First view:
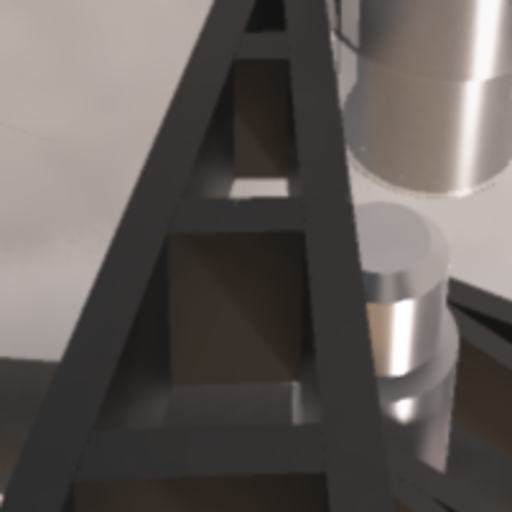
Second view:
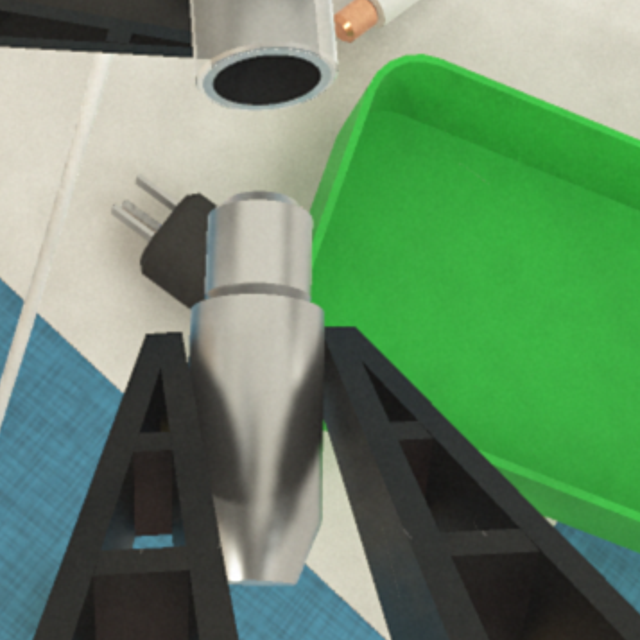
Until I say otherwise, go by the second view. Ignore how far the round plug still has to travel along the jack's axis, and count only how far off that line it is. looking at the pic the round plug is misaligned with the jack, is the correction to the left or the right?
to the right
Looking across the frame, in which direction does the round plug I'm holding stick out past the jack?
To the left.
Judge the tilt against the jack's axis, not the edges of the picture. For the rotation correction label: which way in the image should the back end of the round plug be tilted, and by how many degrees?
Right, 5.5°
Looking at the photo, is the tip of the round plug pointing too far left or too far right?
It's pointing too far right.
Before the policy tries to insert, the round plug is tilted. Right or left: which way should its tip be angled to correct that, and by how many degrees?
Left, 5.5 degrees
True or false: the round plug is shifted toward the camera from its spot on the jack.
False
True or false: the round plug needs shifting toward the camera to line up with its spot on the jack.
True
